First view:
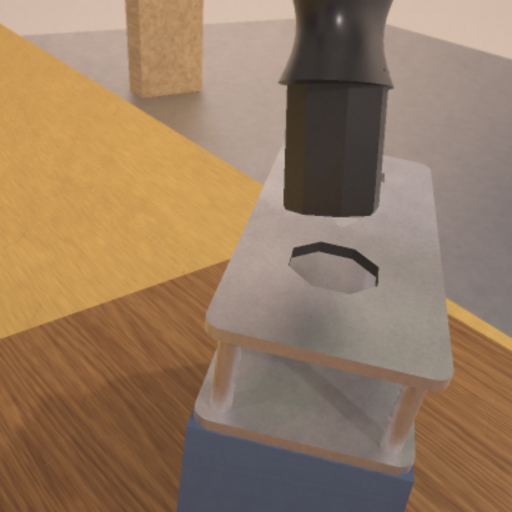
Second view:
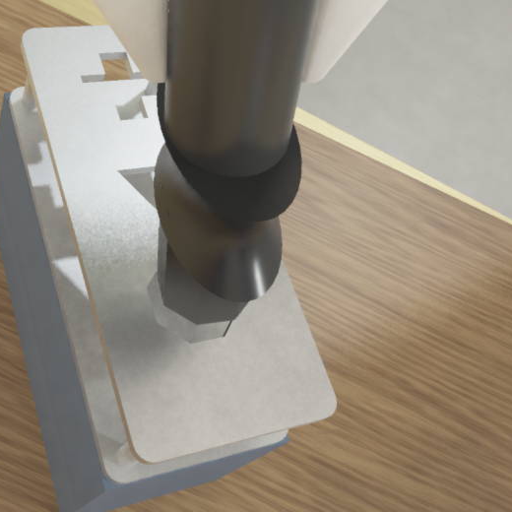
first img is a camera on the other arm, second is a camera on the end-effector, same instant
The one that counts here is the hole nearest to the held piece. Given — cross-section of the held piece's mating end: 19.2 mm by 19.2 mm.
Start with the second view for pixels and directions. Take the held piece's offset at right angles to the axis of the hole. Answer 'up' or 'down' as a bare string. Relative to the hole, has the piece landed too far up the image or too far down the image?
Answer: down

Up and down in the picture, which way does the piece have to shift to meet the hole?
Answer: Up

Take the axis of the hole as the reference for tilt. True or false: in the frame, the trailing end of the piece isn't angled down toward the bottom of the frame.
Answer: True

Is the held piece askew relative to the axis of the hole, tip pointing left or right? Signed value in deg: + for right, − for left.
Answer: 15

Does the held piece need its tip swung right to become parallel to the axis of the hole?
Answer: no
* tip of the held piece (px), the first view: (331, 210)
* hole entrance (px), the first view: (334, 266)
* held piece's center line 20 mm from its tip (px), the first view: (336, 112)
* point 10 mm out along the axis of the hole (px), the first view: (344, 228)
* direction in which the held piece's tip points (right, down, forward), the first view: [-0.02, 0.95, 0.31]
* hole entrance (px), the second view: (193, 297)
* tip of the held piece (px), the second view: (205, 286)
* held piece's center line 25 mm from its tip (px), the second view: (215, 204)
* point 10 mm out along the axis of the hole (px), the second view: (208, 280)
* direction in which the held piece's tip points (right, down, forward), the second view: [0.00, 0.66, 0.75]
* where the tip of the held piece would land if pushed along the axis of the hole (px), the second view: (182, 312)
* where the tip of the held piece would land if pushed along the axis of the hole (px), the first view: (316, 269)

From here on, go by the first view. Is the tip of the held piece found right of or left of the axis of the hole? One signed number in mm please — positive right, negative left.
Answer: -3.8

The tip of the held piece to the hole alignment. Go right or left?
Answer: right
